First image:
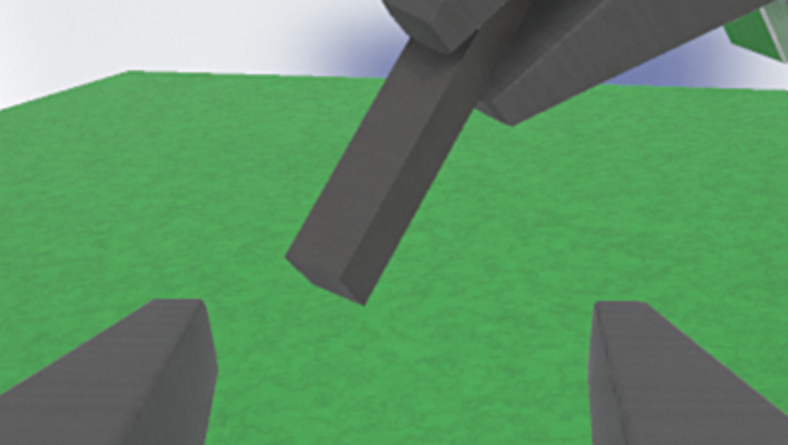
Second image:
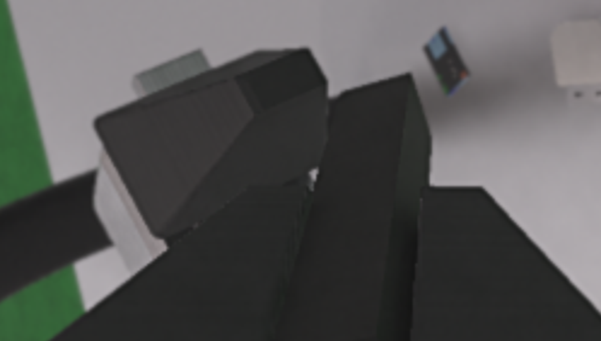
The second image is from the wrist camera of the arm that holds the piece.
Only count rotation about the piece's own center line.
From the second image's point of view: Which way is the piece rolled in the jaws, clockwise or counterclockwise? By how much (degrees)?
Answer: counterclockwise, 16°

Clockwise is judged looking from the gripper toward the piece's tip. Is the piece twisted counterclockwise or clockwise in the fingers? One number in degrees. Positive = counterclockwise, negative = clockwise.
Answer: 16
